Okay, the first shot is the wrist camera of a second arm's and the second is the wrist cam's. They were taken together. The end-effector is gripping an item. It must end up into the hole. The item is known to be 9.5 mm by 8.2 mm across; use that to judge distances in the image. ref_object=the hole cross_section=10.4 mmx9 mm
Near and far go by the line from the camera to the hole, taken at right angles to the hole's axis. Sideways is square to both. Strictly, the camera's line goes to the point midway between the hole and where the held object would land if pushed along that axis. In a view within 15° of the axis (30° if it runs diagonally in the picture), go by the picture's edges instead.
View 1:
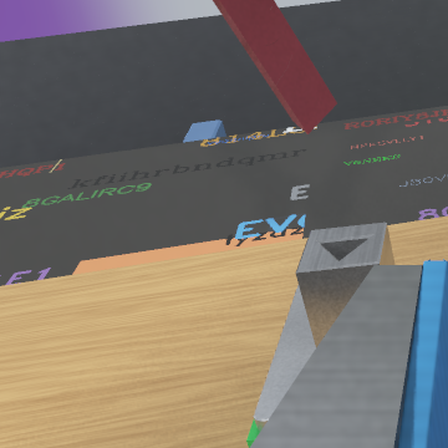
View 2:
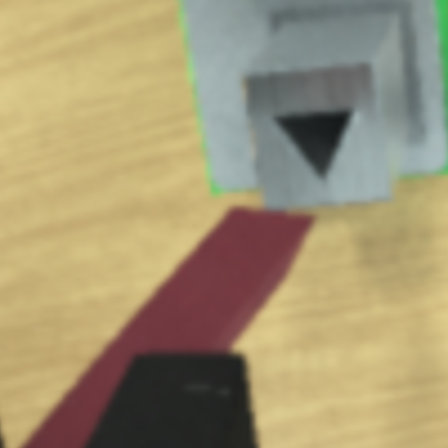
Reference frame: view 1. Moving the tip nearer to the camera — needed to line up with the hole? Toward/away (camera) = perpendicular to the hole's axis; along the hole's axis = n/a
No
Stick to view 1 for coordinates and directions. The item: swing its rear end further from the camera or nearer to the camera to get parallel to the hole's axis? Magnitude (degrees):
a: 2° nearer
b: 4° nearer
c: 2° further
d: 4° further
d
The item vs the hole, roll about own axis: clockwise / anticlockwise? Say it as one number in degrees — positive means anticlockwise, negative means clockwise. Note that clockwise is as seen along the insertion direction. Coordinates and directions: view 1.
-4
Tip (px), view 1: (312, 119)
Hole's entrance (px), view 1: (342, 245)
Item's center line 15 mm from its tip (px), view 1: (266, 47)
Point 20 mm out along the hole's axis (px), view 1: (321, 152)
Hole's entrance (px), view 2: (316, 137)
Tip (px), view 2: (278, 233)
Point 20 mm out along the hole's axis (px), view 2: (286, 196)
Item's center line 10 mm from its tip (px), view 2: (231, 289)
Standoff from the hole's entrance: 26.8 mm
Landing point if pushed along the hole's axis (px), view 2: (319, 148)
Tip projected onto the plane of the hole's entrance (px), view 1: (343, 248)
